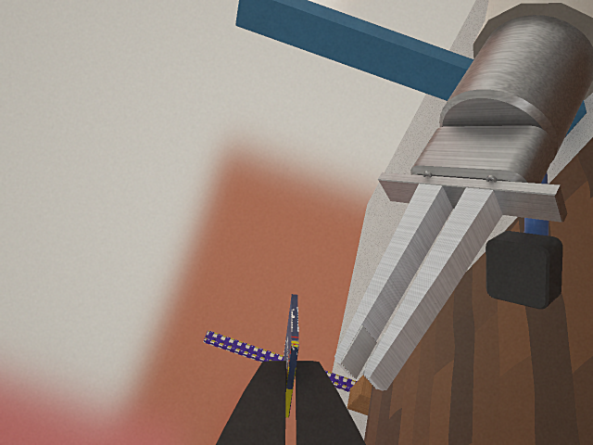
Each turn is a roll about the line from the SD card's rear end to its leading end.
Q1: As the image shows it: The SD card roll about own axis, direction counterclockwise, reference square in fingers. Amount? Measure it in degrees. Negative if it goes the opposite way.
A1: -6.6
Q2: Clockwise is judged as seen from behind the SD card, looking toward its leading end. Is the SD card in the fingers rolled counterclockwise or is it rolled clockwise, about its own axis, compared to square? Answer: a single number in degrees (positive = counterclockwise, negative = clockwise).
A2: -6.6
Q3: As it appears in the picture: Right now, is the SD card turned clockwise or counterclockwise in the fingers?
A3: clockwise
